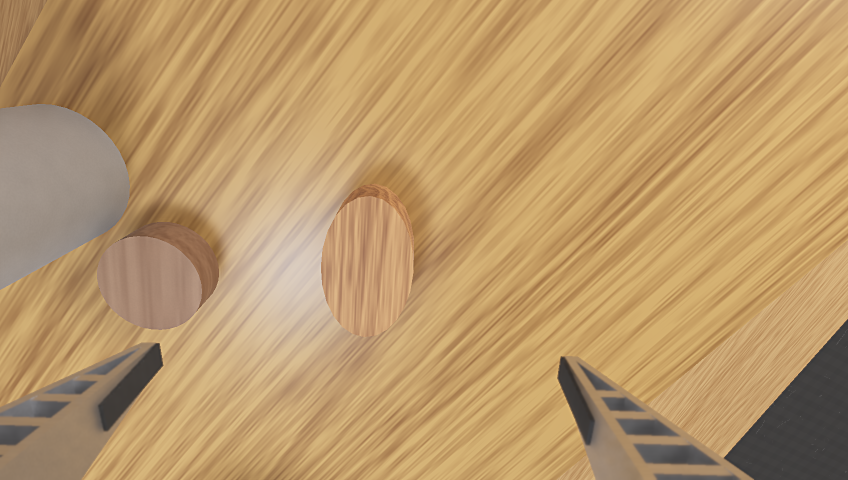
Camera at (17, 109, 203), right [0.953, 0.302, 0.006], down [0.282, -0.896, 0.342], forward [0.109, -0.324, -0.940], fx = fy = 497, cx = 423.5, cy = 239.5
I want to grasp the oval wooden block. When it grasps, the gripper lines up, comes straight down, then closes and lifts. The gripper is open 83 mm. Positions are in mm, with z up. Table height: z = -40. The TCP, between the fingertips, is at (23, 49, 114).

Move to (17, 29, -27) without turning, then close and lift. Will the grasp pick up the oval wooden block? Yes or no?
Yes

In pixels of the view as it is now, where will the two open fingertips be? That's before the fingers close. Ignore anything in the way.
(287, 224) and (457, 230)

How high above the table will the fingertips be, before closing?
13 mm
